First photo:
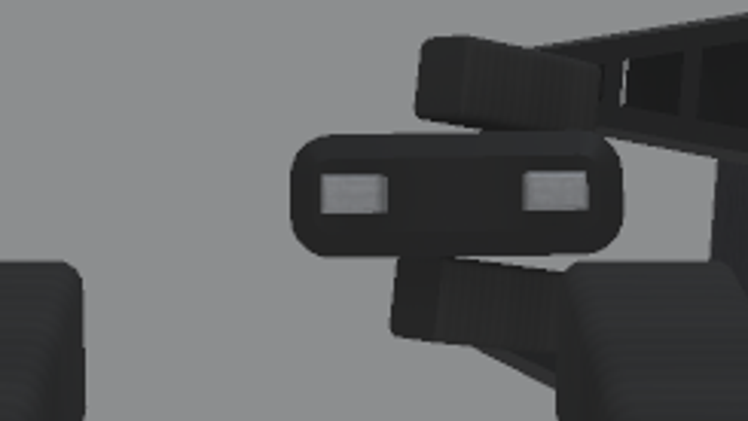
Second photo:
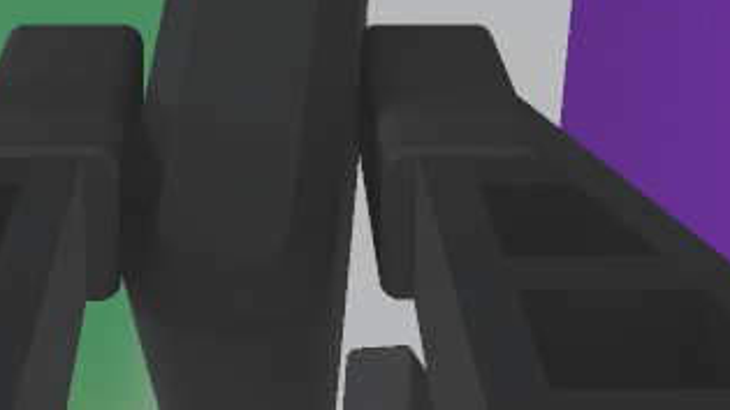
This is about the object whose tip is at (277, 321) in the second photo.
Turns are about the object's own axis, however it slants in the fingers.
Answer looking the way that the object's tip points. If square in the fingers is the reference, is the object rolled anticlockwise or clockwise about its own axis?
Clockwise
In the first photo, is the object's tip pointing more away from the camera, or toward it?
Toward
